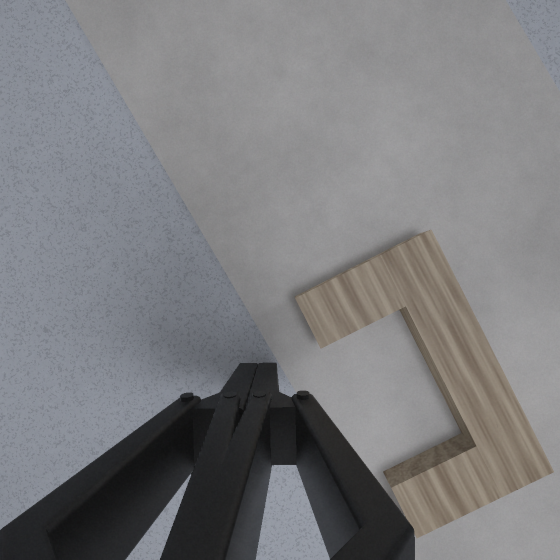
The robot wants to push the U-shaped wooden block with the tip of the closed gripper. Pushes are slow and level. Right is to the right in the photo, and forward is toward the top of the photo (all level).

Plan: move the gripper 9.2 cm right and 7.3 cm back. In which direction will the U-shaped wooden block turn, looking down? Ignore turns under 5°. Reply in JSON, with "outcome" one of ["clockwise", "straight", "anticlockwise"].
{"outcome": "anticlockwise"}

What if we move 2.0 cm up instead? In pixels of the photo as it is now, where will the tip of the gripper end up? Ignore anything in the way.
(254, 397)

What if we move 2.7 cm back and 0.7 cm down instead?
(259, 426)
